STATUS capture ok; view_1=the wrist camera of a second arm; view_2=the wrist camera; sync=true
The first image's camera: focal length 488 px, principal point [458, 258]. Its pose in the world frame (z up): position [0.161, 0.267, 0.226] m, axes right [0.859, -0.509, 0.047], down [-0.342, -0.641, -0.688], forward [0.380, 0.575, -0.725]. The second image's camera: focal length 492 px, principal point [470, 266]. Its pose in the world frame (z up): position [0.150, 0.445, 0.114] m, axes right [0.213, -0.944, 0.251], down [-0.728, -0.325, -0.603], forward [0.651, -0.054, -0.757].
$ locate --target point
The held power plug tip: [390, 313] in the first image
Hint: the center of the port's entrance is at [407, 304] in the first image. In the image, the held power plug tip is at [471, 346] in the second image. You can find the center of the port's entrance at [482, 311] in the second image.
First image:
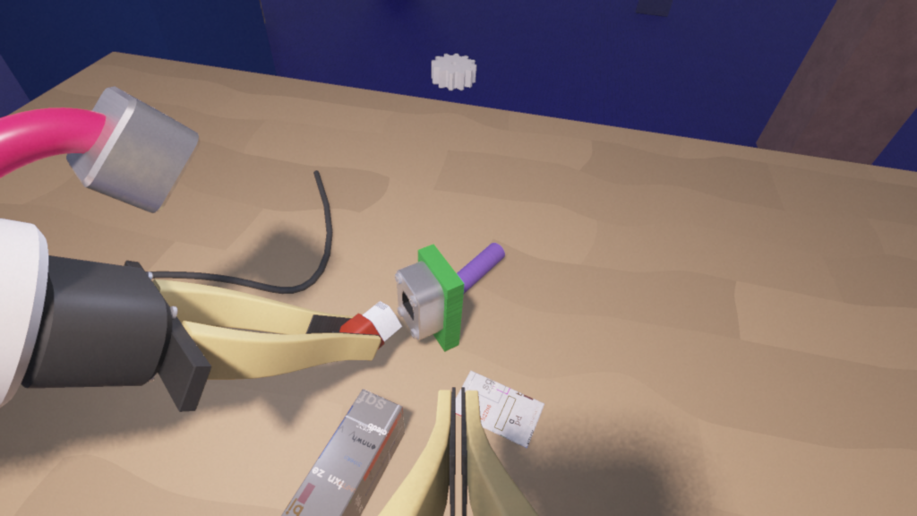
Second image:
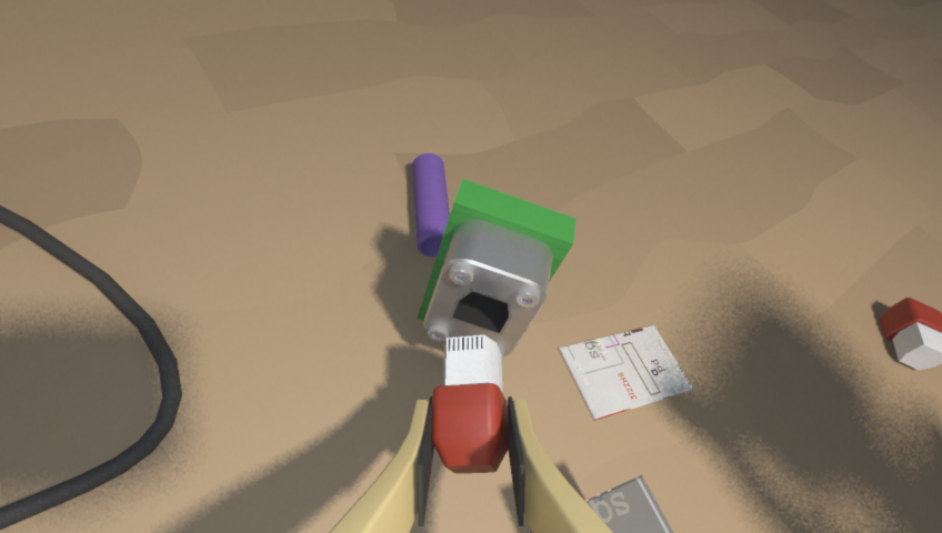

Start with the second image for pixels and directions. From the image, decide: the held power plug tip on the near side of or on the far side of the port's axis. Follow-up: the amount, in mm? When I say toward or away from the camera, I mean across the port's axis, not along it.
1.5 mm to the far side

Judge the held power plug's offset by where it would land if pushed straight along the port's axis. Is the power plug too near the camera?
No

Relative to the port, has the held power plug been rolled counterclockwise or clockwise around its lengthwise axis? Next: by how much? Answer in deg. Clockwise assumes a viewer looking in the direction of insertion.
25.5° counterclockwise

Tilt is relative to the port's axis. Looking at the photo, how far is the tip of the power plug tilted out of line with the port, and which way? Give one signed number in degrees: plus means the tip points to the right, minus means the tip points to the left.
-13.4°

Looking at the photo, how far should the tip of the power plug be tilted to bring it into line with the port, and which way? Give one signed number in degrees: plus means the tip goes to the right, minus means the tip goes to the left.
13.4°

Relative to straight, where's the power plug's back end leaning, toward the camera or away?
It's leaning away from the camera.

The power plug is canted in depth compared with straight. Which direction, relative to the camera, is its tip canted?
Toward the camera
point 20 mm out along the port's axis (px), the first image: [376, 318]
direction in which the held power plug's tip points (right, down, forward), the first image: [0.70, -0.58, 0.42]
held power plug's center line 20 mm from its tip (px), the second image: [471, 419]
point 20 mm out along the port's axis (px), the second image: [467, 371]
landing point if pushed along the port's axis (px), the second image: [479, 314]
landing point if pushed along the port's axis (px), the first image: [407, 305]
